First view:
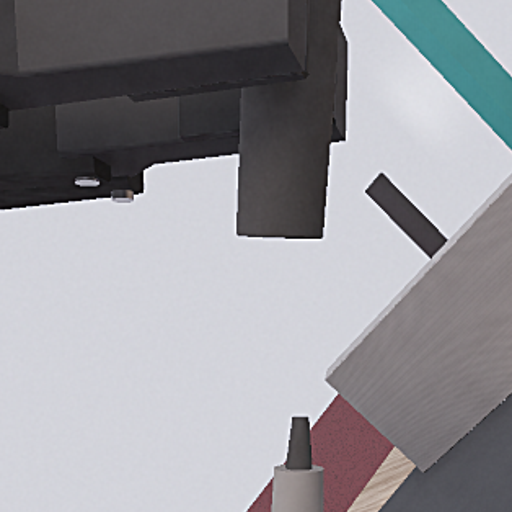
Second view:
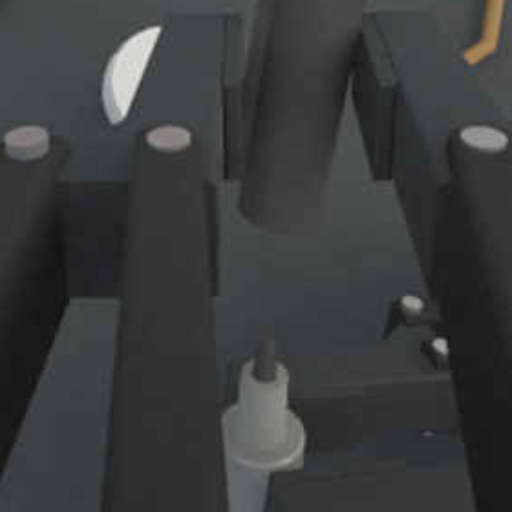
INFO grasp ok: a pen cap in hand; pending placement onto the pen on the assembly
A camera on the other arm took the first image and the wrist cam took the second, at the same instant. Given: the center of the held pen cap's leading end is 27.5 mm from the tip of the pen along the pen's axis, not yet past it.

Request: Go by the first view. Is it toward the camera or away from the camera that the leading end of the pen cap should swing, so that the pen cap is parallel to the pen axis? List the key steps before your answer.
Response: Leading end at [279, 237]
20 mm back along its center line: [288, 87]
If it were straight, that would be at [283, 91]
The difference has a component of 5.0 px toward the camera
At about 2.02 px/mm, that's 5.0 / 2.02 = 2.5 mm
Its back end leans asin(2.5 / 20) = 7° that way, so its leading end points away from the camera
Answer: toward
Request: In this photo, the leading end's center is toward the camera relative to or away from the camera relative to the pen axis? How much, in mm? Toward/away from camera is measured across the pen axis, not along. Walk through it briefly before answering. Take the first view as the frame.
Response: The first view: leading end at [279, 237], pen at [300, 416]
The second view: leading end at [278, 213], pen at [267, 335]
Let g be the gap along the axis, d the offset away from the first view's camera, and s the offset to the right in the first view
s ≈ -4.3 mm
In the first view it looks 27.4 mm out along the axis: 0.99 g + 0.11 d = 27.4
In the second view it looks 0.4 mm across the axis (right is positive): -0.95 d - 0.3 s = 0.4
Solving: g = 27.6 mm, d = 0.9 mm
Answer: away, 0.9 mm
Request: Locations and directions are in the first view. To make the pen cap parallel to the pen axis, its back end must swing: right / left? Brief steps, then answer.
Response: Leading end at [279, 237]
20 mm back along its center line: [288, 87]
If it were straight, that would be at [283, 91]
The difference has a component of 5.0 px right
At about 6.84 px/mm, that's 5.0 / 6.84 = 0.7 mm
Its back end leans asin(0.7 / 20) = 2° that way, so its leading end points left
Answer: left
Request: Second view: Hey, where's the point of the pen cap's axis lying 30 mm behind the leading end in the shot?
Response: [312, 37]
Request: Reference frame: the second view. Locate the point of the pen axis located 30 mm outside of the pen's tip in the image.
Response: [277, 185]
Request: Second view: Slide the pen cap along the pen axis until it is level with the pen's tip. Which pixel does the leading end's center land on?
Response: [268, 352]
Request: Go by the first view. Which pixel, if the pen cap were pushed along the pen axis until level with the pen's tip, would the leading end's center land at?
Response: [274, 415]
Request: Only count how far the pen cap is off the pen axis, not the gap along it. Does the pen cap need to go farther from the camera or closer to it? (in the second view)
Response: Farther from the camera, by 4.3 mm.
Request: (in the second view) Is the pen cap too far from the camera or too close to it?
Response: Too close to the camera, by 4.3 mm.
